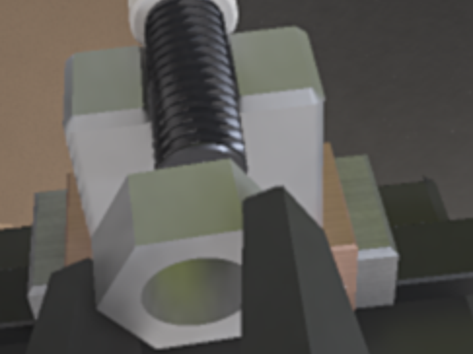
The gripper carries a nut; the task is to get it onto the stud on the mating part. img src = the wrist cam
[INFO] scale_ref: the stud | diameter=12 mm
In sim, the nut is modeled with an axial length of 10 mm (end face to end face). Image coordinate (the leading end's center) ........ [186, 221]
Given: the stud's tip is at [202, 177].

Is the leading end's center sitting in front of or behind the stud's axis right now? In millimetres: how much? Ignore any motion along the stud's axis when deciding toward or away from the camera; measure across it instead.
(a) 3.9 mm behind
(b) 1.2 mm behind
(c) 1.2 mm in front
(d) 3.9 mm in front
d
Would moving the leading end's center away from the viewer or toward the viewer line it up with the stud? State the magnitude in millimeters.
away, 3.9 mm
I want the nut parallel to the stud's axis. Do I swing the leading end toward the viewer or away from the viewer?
toward
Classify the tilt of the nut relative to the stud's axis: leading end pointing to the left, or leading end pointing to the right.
left
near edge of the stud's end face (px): [199, 147]
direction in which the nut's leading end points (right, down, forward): [-0.10, -0.72, 0.68]
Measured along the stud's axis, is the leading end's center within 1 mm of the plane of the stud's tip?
no
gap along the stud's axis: 9.4 mm
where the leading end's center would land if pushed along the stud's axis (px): [180, 159]
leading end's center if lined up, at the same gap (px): [209, 238]
